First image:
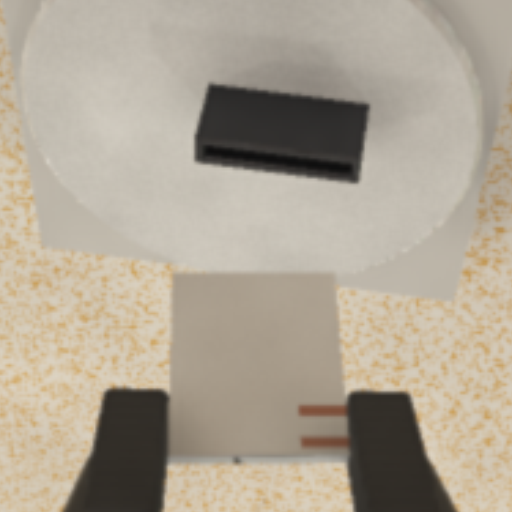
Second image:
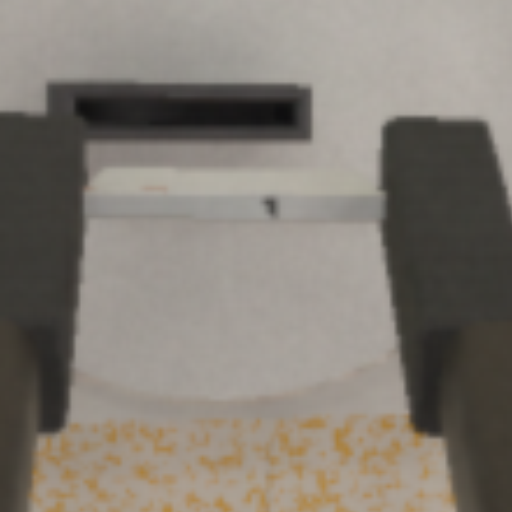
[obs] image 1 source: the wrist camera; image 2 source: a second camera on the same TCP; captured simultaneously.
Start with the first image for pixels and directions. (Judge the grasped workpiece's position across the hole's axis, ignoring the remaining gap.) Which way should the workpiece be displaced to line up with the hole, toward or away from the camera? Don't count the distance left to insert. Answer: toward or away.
away
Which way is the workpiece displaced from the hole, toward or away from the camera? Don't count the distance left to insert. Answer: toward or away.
toward
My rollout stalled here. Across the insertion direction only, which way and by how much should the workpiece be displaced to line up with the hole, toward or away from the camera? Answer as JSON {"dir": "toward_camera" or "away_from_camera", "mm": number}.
{"dir": "away_from_camera", "mm": 5.4}
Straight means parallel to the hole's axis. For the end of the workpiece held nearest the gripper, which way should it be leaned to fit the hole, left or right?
left
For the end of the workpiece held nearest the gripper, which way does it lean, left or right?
right
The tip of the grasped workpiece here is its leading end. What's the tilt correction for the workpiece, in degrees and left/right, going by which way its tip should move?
10° right
